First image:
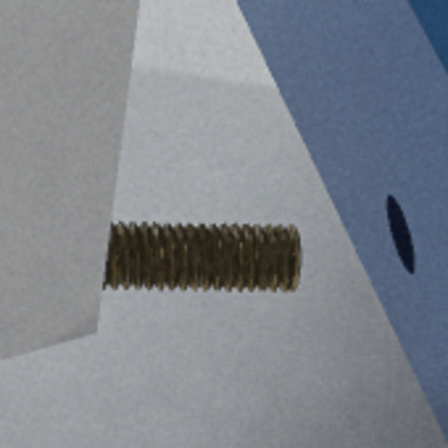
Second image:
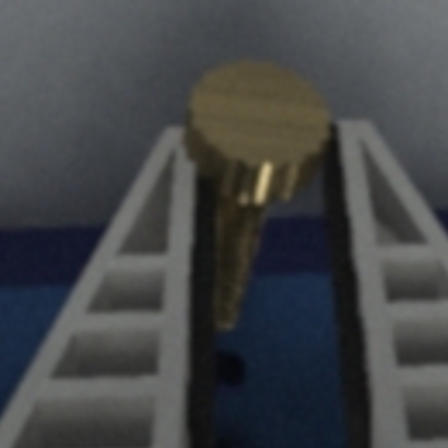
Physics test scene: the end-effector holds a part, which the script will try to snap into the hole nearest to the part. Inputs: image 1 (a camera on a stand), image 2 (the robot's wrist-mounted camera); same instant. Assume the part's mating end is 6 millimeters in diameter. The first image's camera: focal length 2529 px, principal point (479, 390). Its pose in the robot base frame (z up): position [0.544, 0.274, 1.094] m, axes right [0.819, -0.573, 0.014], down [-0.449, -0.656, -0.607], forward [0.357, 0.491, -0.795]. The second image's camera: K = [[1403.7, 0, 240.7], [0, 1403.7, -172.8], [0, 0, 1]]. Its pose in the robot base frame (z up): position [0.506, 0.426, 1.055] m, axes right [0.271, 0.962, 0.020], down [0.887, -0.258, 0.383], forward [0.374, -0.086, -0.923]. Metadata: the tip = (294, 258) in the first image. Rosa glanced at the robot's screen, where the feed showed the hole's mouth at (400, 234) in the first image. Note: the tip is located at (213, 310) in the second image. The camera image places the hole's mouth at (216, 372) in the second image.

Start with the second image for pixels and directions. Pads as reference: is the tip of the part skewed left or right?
left
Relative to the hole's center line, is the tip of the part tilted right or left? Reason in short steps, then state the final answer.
Tip at (213, 310)
30 mm back along its center line: (256, 126)
If it were straight, that would be at (199, 82)
The difference has a component of 54.0 px right
At about 9.78 px/mm, that's 54.0 / 9.78 = 5.5 mm
Its rear end leans asin(5.5 / 30) = 11° that way, so its tip points left
=> left
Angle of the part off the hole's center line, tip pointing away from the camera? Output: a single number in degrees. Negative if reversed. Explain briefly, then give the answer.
If it were straight, the part would be seen about 49° from end-on
It's seen about 37° from end-on
Its rear end leans 49 - 37 = 12° toward the camera, so its tip points away from the camera
=> 12
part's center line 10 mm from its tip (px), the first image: (177, 256)
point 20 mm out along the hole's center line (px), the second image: (207, 231)
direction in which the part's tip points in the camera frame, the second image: [-0.16, 0.81, 0.57]
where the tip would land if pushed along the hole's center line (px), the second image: (217, 376)
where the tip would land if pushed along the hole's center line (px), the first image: (400, 228)
